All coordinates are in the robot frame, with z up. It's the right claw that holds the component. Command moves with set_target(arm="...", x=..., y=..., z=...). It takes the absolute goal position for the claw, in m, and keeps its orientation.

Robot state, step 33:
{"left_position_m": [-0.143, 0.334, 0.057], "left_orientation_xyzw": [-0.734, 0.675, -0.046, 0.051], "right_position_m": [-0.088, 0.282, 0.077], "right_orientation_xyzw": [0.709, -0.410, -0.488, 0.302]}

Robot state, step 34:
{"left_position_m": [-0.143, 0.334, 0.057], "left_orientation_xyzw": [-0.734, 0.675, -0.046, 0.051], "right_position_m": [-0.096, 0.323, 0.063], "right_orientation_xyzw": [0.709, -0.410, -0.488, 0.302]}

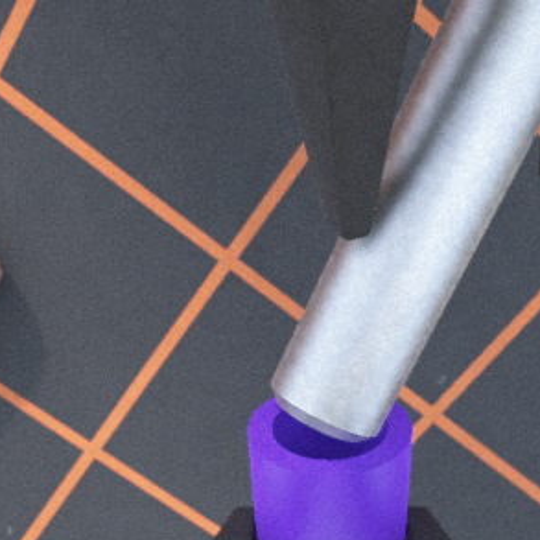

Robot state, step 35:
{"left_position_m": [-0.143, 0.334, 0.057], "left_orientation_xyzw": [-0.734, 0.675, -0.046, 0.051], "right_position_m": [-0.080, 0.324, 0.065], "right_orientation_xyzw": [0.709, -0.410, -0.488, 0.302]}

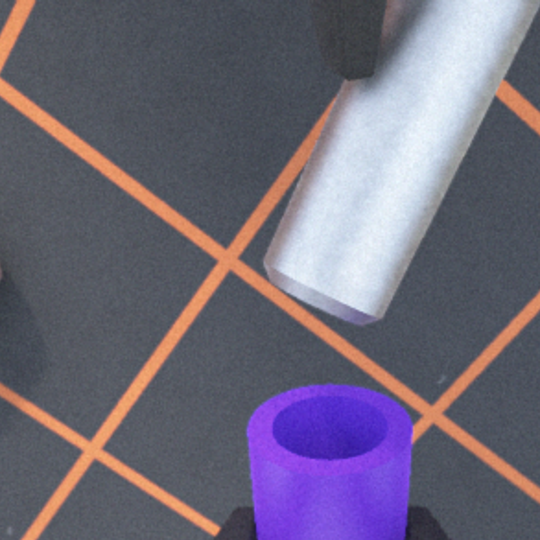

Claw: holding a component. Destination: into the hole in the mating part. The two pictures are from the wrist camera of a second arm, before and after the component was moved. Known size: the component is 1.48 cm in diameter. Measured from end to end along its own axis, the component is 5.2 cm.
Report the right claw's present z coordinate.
0.065
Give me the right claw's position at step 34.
[-0.096, 0.323, 0.063]
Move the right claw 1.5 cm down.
set_target(arm="right", x=-0.080, y=0.324, z=0.050)
